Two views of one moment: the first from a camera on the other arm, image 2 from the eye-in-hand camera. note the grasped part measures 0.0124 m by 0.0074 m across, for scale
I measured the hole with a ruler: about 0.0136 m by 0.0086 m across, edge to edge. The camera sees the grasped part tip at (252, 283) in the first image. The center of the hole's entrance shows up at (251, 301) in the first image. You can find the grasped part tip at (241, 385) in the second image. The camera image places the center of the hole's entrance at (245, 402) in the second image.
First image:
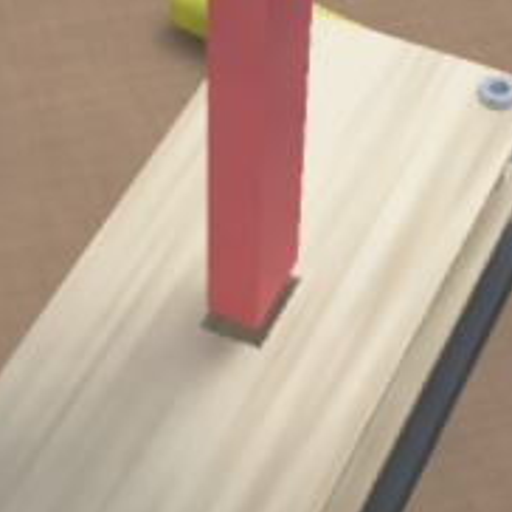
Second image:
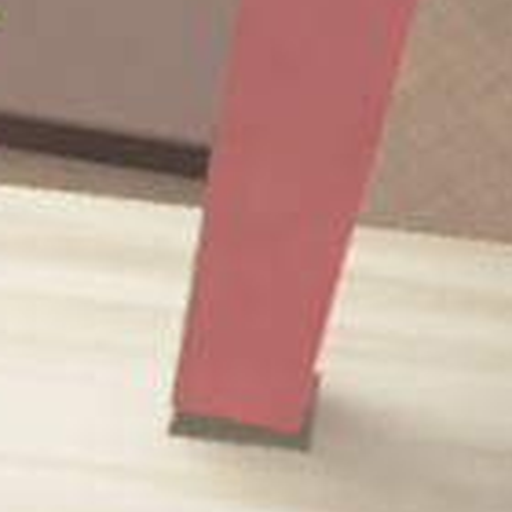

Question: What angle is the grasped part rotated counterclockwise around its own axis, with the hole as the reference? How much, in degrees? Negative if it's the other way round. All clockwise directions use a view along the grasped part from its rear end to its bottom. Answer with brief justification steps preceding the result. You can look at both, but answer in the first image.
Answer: Across its bottom, its midline runs from (227, 272) to (277, 294)
Matched to the hole, that would run from (227, 273) to (278, 293)
So it's rolled about 2° clockwise
Answer: -2

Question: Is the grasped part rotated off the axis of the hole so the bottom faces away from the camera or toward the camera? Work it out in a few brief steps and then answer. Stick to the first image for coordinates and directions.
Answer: If it were straight, the grasped part would be seen about 42° from end-on
It's seen about 34° from end-on
Its rear end leans 42 - 34 = 8° toward the camera, so its bottom points away from the camera
Answer: Away

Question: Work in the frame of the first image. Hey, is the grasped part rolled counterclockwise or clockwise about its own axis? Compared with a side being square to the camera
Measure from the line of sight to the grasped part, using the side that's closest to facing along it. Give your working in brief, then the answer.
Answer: Across its bottom, its midline runs from (227, 272) to (277, 294)
Square to the camera, that would run from (224, 282) to (280, 284)
So it's rolled about 25° clockwise
Answer: Clockwise

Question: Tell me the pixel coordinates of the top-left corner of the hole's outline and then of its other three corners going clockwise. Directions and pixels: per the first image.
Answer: (242, 257), (300, 277), (259, 347), (200, 325)

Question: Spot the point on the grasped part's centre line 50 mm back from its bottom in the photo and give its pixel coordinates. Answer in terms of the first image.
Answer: (259, 38)

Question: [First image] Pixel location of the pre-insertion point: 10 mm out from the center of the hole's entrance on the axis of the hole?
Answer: (253, 250)

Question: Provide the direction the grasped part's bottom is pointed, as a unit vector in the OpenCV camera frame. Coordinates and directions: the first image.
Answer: [0.01, 0.64, 0.77]

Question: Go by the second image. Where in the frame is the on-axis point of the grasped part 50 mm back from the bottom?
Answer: (318, 42)

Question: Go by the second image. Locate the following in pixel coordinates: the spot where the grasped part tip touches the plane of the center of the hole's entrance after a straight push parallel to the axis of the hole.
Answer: (241, 402)

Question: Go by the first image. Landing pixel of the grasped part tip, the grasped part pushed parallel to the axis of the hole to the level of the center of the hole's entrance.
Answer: (252, 299)

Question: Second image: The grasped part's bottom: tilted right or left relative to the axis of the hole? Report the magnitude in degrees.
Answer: Left, 8°

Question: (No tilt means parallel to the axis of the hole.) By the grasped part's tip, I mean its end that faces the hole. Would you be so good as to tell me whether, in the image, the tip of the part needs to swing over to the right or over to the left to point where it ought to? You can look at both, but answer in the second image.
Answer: It needs to swing 8° over to the right.
